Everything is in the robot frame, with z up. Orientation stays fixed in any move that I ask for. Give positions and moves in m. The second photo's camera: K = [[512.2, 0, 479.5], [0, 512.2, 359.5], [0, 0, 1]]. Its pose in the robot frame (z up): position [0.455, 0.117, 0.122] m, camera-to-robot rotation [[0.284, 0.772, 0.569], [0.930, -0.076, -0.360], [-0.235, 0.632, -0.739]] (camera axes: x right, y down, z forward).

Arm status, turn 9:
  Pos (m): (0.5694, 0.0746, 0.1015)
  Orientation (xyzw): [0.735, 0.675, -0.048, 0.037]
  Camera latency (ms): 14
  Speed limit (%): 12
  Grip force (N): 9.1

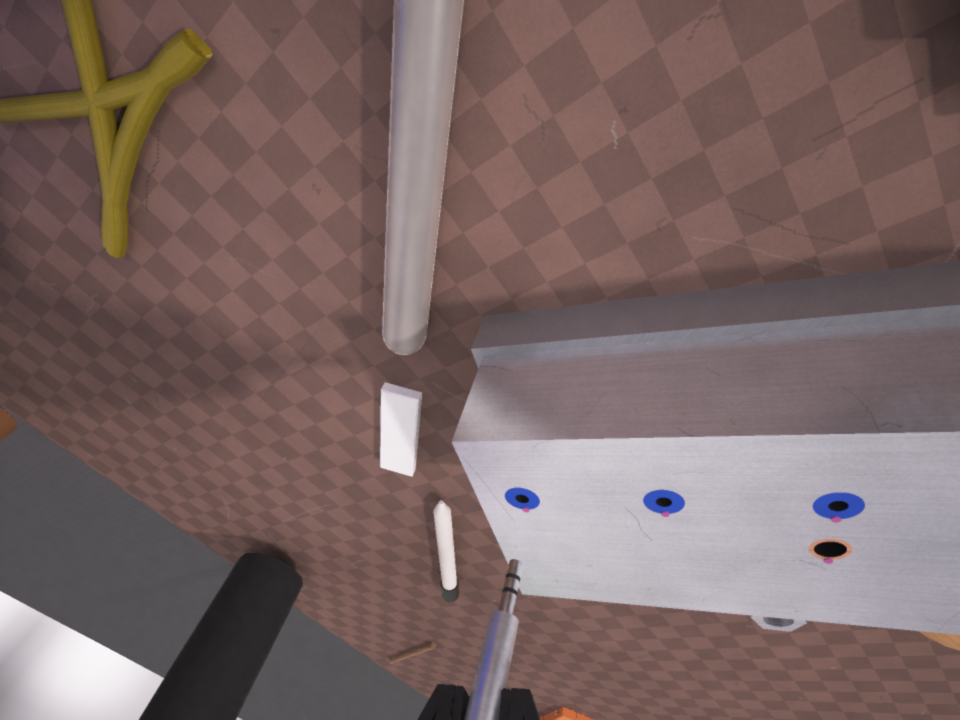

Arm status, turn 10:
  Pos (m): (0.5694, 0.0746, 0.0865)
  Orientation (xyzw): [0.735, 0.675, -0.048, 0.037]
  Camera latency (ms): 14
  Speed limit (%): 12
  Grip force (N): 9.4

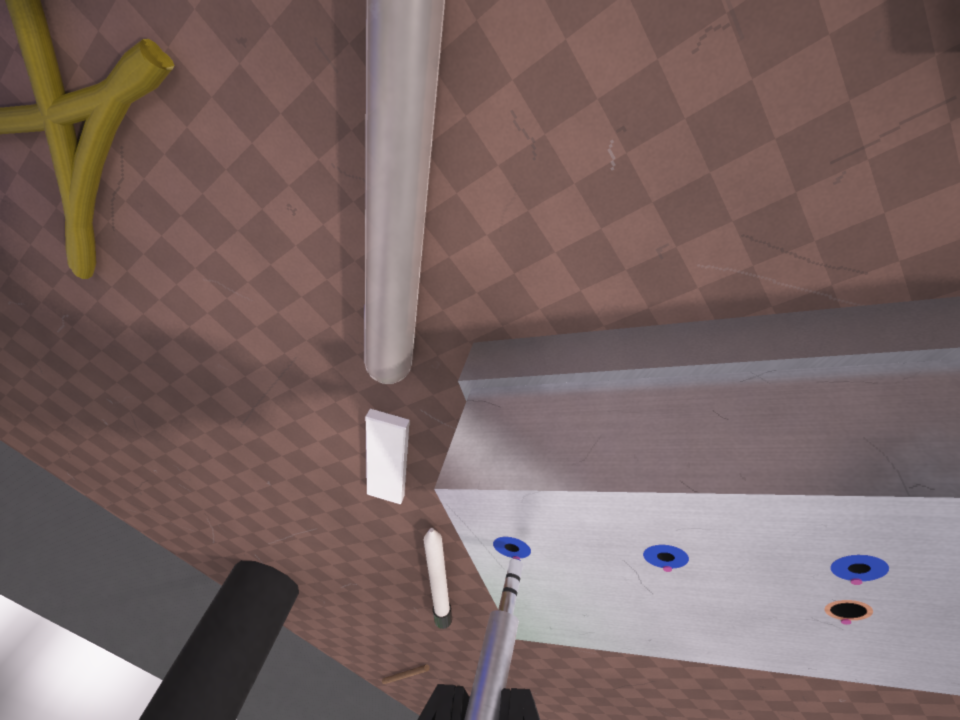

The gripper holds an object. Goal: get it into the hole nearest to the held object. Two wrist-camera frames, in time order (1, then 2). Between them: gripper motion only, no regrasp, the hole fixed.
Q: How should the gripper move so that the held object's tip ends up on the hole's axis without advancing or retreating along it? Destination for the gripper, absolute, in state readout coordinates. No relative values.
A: (0.5700, 0.0724, 0.0865)
